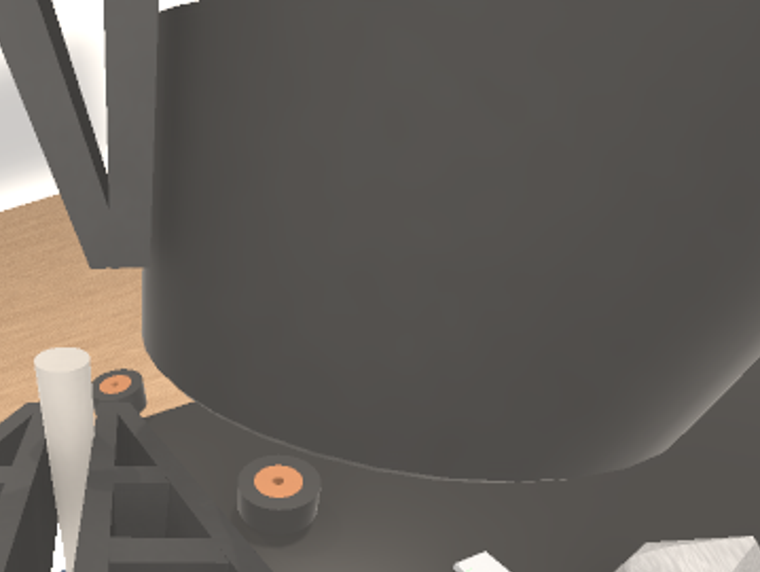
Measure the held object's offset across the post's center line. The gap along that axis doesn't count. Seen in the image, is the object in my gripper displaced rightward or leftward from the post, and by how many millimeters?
Rightward, 28.5 mm
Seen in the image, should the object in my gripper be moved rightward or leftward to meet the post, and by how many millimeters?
Leftward, 28.5 mm
